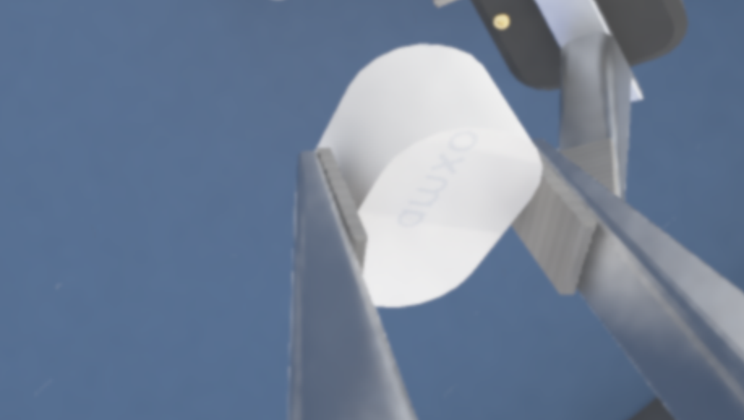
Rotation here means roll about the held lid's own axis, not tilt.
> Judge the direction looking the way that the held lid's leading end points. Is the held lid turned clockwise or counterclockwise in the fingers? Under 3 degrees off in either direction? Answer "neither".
clockwise
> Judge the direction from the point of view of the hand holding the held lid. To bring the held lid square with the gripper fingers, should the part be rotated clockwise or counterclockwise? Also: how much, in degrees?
counterclockwise, 17 degrees
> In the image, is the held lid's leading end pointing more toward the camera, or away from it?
away
